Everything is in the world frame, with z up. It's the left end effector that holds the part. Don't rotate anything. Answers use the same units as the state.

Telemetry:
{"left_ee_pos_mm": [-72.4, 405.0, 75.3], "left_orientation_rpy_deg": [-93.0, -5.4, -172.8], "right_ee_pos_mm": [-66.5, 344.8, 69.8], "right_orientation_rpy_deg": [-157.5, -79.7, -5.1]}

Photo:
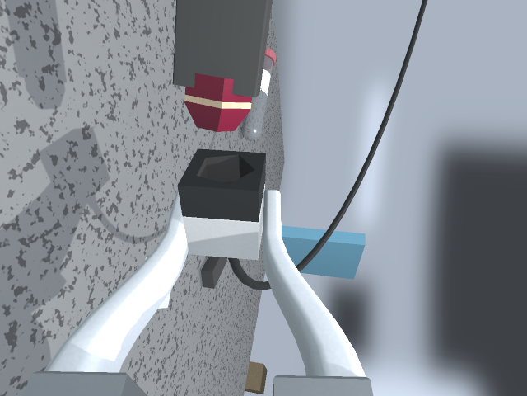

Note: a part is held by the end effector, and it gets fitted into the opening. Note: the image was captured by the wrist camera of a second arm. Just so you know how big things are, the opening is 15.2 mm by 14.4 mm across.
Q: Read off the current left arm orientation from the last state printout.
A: [-93.0, -5.4, -172.8]
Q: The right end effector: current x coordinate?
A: -66.5
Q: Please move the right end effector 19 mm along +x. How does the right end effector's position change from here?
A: [19.0, 0.0, 0.0]
